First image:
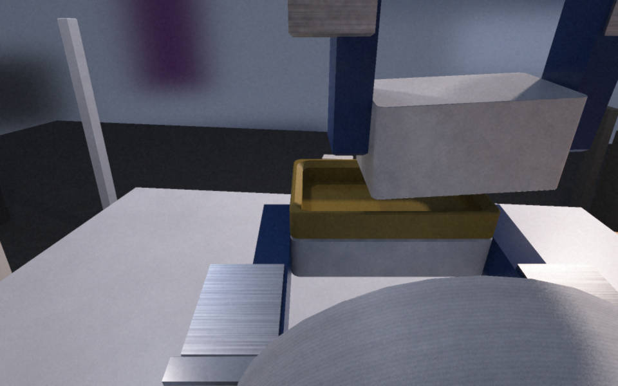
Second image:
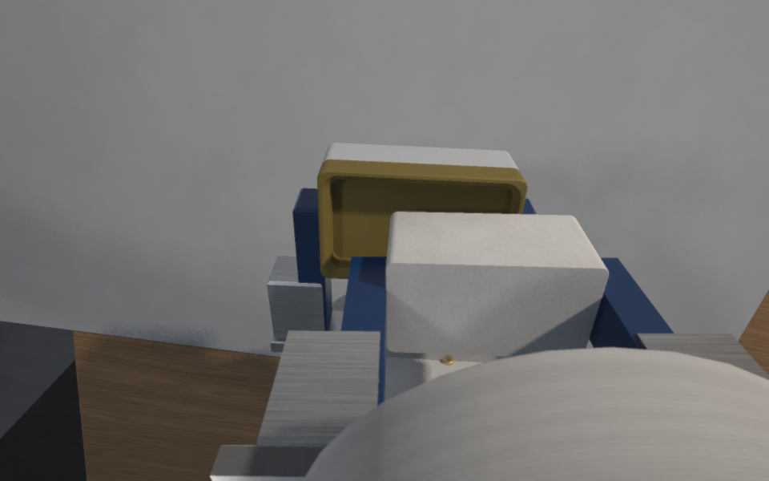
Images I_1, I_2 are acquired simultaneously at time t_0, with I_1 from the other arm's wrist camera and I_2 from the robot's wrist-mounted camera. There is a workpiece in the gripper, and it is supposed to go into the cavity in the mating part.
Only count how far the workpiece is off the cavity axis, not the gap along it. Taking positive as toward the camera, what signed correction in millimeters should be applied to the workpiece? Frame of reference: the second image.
+8.3 mm
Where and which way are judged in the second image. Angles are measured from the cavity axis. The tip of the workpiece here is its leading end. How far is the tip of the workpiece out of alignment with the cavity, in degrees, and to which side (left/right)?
2 degrees, right
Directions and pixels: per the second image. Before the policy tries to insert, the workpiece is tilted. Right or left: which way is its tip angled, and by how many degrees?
Right, 2 degrees
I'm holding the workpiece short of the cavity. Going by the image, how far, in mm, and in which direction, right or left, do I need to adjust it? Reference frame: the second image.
16.0 mm, left
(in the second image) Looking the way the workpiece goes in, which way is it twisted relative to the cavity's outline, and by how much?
Counterclockwise, 3°
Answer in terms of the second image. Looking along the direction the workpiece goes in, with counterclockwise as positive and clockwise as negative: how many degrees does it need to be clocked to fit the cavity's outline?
-3°
